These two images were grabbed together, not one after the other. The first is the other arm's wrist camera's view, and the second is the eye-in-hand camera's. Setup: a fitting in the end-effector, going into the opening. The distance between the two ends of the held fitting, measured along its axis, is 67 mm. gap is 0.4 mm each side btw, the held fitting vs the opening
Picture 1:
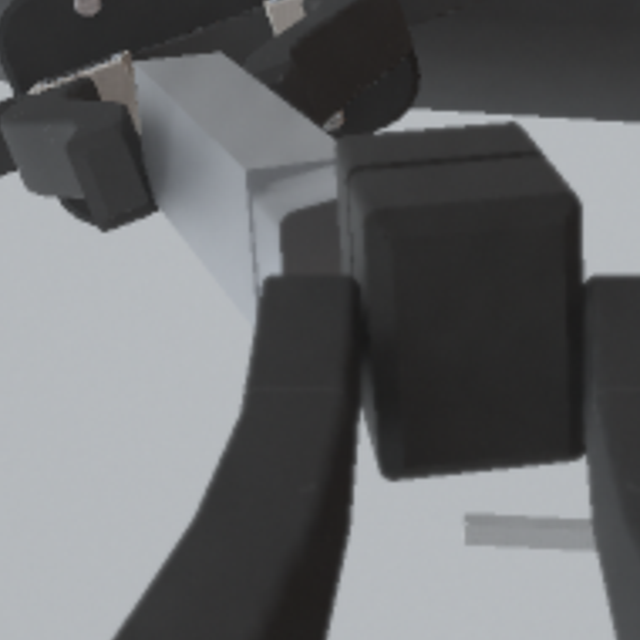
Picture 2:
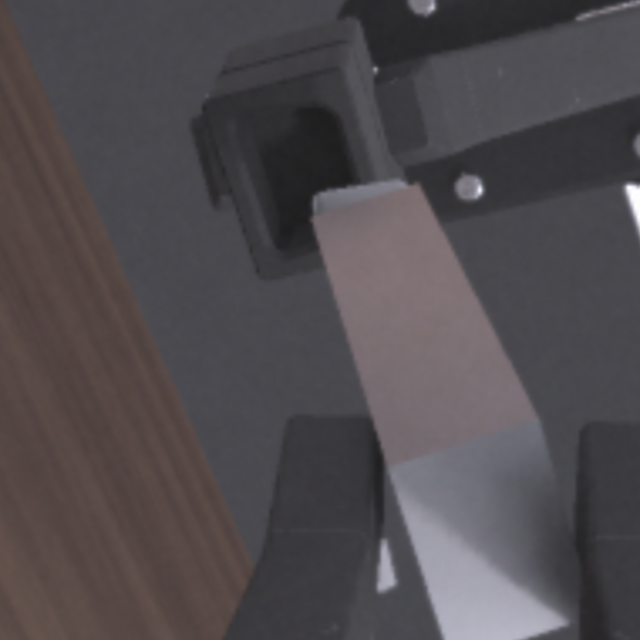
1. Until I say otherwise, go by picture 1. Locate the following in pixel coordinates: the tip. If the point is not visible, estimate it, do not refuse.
(332, 271)
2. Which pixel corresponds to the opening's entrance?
(435, 249)
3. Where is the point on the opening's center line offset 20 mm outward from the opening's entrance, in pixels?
(405, 187)
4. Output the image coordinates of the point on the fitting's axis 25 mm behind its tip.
(266, 205)
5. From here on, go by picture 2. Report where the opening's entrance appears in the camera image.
(300, 177)
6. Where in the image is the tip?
(377, 248)
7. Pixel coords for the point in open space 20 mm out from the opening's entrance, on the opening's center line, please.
(280, 241)
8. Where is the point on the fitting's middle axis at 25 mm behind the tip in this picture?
(410, 333)
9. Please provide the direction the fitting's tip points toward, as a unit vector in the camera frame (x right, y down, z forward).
[-0.17, -0.40, 0.90]
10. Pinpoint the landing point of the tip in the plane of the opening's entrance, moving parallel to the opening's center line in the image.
(384, 206)
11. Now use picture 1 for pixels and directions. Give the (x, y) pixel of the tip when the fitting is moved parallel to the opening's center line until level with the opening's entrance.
(347, 318)
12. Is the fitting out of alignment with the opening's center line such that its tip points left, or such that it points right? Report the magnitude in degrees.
10.5° right
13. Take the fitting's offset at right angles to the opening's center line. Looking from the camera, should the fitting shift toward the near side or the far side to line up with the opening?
Near side
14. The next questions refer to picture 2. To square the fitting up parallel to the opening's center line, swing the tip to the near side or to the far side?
near side
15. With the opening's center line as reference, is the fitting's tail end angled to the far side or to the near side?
near side
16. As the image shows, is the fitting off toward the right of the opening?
Yes
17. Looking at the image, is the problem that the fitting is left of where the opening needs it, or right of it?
It's right of it.
